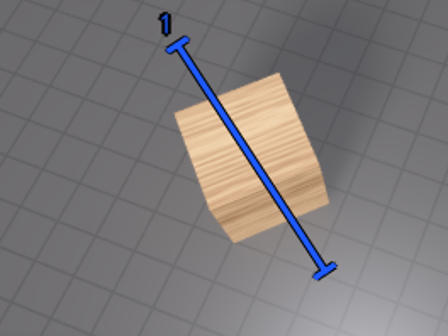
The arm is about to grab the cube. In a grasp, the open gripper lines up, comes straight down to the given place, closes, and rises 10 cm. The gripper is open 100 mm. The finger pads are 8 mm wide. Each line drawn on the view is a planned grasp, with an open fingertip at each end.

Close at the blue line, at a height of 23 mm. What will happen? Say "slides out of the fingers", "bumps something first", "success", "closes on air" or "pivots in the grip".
success
